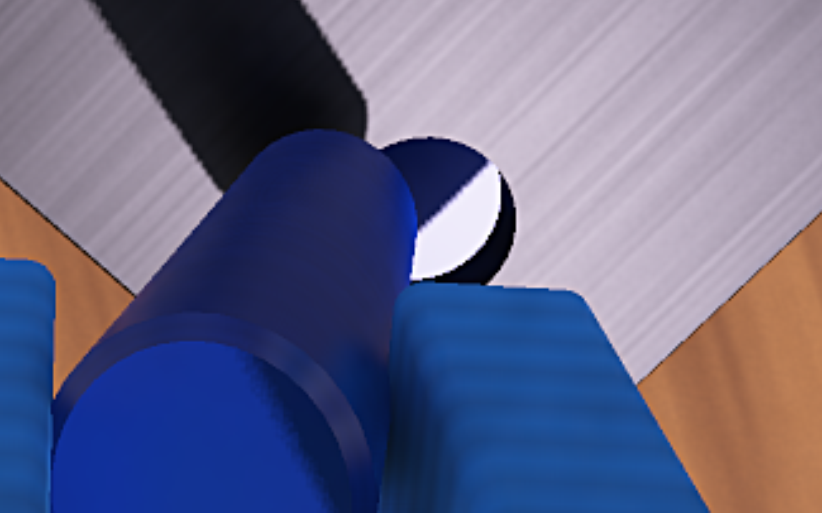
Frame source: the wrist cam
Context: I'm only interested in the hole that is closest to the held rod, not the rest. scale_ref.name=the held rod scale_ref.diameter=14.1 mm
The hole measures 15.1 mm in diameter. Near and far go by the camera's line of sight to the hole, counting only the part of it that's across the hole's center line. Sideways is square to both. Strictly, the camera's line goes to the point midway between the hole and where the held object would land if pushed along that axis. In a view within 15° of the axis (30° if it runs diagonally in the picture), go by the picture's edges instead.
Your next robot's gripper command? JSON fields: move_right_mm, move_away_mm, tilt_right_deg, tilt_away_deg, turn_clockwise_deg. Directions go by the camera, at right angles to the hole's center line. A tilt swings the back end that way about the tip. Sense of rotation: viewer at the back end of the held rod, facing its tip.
{"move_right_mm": 7.3, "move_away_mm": 6.8, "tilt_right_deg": 6, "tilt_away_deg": 19, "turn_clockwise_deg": 0}
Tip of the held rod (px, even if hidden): [324, 220]
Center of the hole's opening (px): [424, 224]
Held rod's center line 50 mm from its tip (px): [246, 392]
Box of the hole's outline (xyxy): [333, 137, 515, 309]
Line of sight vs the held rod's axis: 11°
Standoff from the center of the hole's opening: 7 mm
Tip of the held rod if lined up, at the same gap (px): [442, 265]
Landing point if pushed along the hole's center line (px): [312, 182]
